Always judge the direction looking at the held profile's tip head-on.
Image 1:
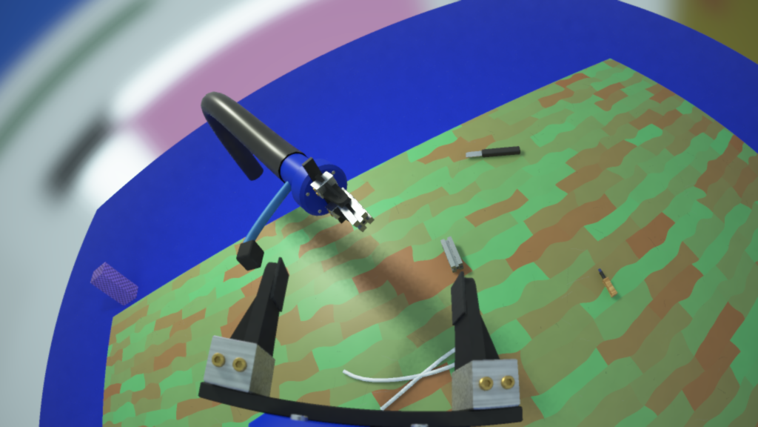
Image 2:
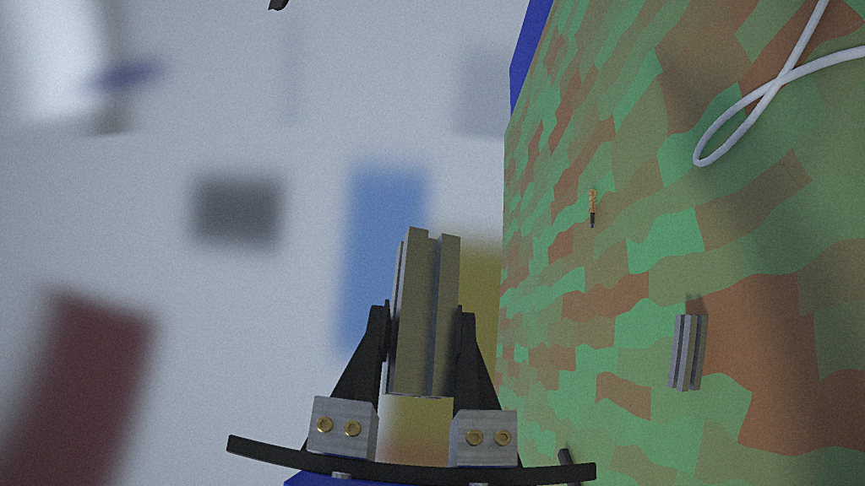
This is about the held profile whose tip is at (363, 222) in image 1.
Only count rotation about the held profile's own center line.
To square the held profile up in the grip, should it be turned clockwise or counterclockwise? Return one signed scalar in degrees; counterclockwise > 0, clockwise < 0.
-15
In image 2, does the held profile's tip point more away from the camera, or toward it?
away
